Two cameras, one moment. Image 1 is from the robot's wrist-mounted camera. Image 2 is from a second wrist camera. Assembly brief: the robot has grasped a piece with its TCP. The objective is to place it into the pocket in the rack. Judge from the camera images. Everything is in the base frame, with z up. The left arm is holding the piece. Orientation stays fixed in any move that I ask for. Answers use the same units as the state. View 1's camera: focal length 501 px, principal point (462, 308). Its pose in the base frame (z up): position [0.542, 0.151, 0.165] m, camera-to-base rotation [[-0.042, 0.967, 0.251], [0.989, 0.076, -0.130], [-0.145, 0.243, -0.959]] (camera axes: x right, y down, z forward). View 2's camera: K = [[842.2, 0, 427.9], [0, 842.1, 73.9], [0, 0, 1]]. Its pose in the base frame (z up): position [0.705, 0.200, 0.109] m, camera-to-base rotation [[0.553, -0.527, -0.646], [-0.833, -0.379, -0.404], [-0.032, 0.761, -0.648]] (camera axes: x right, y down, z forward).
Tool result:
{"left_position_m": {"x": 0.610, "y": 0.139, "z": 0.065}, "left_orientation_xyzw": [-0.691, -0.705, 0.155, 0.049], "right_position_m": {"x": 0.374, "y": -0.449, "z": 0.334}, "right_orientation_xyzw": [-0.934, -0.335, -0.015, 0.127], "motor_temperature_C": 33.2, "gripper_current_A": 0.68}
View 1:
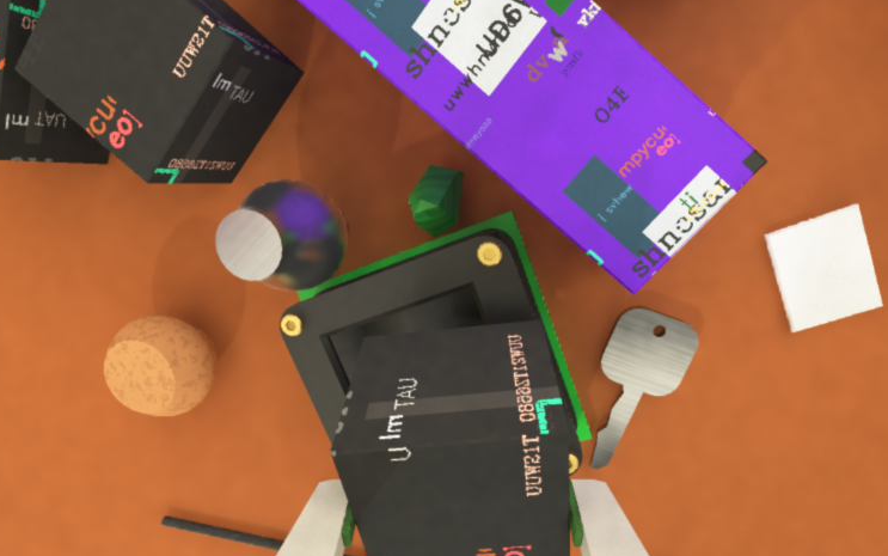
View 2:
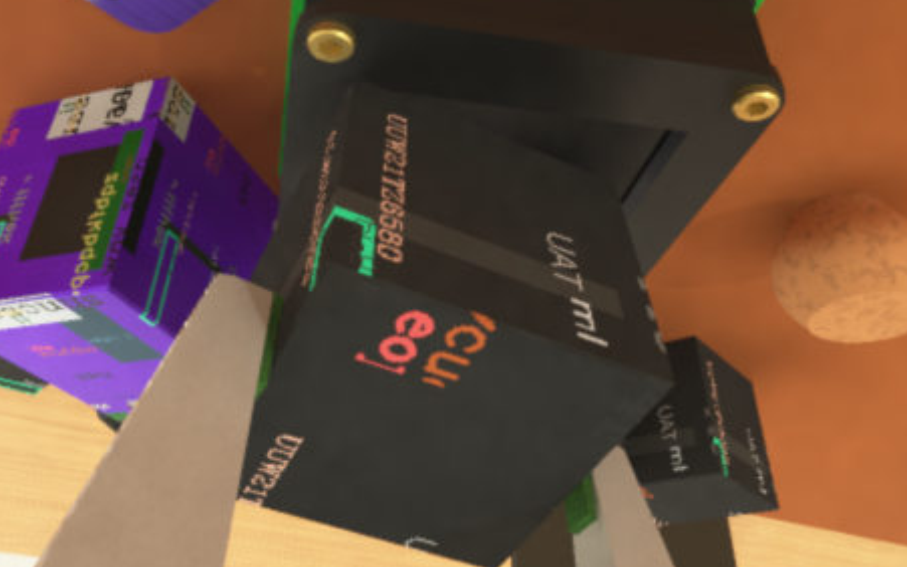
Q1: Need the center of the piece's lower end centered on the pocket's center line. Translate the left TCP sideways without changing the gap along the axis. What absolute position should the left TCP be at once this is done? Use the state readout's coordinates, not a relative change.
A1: {"x": 0.613, "y": 0.126, "z": 0.065}
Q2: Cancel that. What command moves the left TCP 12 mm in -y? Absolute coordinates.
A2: {"x": 0.610, "y": 0.127, "z": 0.065}
